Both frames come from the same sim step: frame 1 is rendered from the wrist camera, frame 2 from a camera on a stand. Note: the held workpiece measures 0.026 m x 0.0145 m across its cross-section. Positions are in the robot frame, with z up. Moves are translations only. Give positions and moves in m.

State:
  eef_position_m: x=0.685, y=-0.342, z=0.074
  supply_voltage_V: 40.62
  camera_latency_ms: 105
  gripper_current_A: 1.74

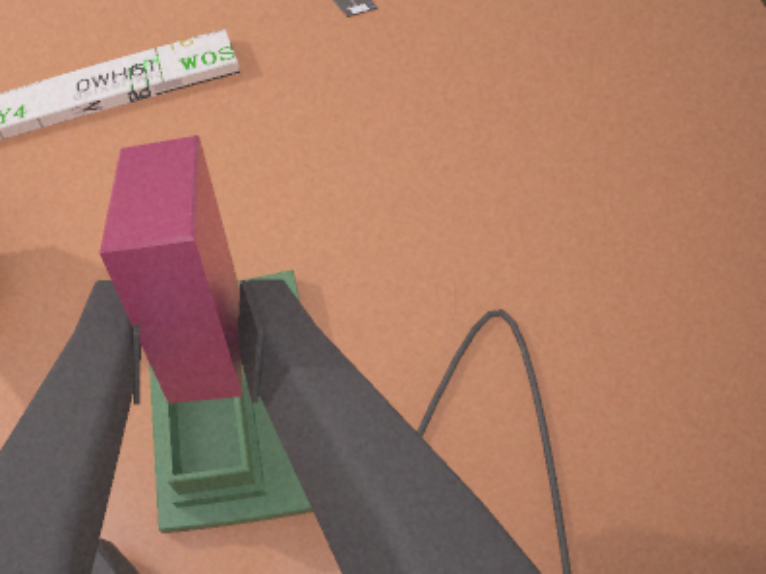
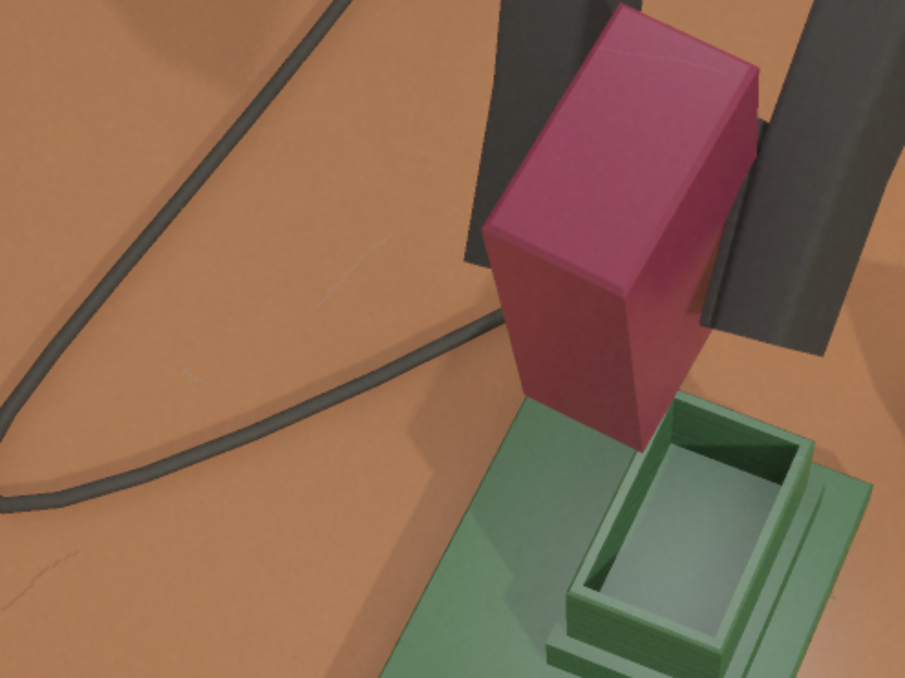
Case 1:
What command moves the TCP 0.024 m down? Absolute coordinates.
x=0.685, y=-0.342, z=0.050
